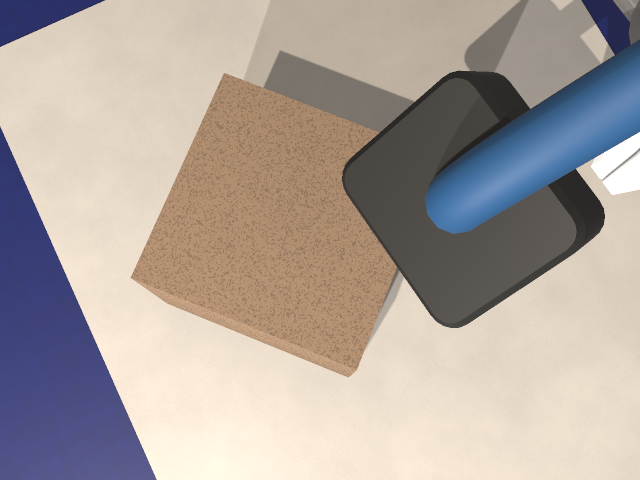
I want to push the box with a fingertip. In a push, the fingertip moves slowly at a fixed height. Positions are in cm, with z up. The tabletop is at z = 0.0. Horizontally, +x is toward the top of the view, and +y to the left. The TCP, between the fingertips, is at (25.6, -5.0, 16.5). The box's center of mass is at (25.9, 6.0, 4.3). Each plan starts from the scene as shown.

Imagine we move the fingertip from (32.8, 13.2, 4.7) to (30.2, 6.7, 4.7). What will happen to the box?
It slides, and turns clockwise by about 25° (seen from above).

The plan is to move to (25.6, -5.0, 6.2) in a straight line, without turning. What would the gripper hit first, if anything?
Nothing

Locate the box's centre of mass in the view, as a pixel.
(291, 236)
